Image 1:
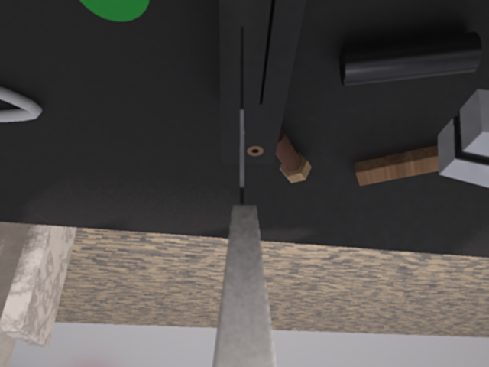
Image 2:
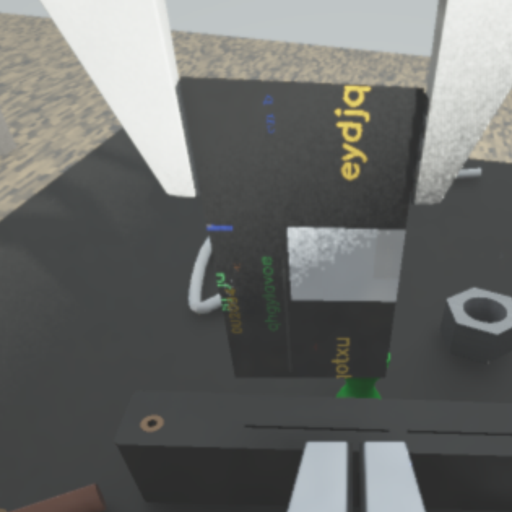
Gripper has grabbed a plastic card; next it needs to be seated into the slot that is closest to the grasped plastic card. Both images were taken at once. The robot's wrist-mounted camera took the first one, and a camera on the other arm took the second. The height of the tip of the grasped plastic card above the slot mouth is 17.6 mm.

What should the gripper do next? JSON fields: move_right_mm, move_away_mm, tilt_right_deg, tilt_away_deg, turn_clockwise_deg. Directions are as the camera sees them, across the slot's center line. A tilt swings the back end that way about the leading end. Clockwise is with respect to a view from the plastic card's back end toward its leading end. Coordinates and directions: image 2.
{"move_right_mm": 2.0, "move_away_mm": -9.0, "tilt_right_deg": 0, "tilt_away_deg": 0, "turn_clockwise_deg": 3}

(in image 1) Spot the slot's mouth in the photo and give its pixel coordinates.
(266, 53)

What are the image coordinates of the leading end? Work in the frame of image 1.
(242, 92)

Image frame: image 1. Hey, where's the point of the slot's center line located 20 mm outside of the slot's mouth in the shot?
(268, 93)

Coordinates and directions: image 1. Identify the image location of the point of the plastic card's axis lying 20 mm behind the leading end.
(242, 138)

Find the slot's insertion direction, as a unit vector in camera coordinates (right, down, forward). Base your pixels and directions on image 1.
[0.00, -0.86, 0.51]

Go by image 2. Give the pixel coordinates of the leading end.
(311, 377)

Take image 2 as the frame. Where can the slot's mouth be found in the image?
(317, 428)

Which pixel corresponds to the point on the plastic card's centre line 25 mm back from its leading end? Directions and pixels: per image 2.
(309, 318)

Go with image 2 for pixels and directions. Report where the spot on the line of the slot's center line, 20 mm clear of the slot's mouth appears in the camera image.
(317, 389)

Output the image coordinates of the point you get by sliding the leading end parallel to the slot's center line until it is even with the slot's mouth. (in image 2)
(311, 411)

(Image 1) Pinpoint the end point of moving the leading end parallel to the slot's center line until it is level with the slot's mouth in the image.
(242, 58)
